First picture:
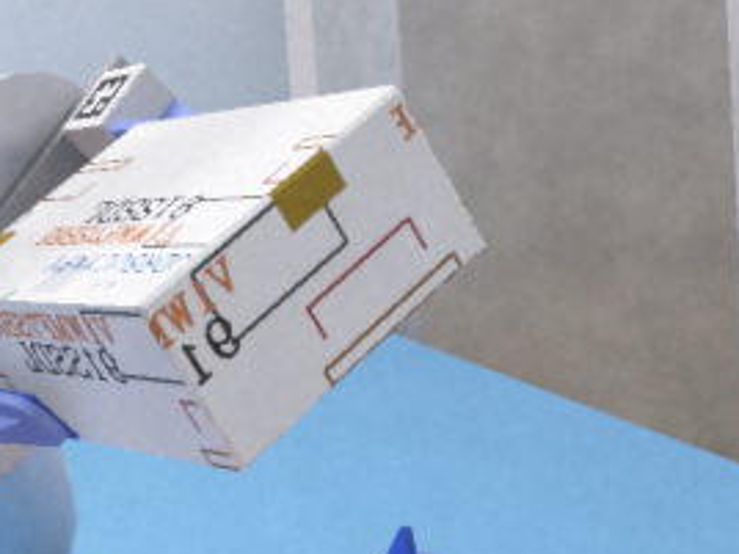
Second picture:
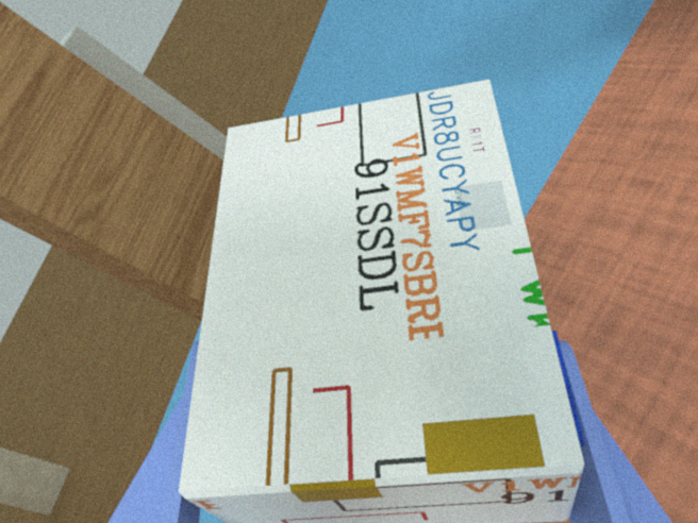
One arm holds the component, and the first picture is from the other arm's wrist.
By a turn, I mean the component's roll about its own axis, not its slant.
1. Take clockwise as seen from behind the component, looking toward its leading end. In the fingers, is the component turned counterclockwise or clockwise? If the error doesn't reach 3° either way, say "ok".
Counterclockwise
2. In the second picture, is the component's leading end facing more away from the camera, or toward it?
Away
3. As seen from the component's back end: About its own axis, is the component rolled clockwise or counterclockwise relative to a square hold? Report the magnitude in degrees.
14° counterclockwise
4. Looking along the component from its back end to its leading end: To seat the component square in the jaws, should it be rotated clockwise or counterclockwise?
Clockwise
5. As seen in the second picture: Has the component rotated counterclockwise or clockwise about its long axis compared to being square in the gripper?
Counterclockwise
